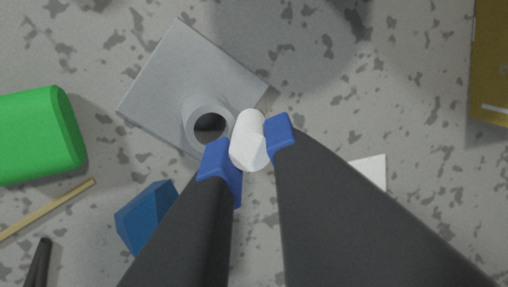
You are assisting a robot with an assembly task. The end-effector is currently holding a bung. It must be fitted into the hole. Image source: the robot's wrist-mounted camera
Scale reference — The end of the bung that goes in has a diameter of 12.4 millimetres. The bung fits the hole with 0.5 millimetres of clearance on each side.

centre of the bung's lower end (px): [251, 122]
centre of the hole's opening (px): [211, 129]
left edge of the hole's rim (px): [193, 130]
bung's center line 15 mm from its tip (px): [250, 136]
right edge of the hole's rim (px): [228, 128]
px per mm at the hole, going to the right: 2.6
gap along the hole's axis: 4.0 mm
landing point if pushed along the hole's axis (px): [248, 119]
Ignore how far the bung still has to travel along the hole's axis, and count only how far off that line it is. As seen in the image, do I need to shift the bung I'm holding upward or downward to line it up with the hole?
downward
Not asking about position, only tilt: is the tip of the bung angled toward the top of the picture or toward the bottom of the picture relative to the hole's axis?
up
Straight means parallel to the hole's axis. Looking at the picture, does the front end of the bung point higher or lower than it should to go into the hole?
higher
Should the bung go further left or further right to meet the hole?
left
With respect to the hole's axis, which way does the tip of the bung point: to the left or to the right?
right
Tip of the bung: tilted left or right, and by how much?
Right by 14°
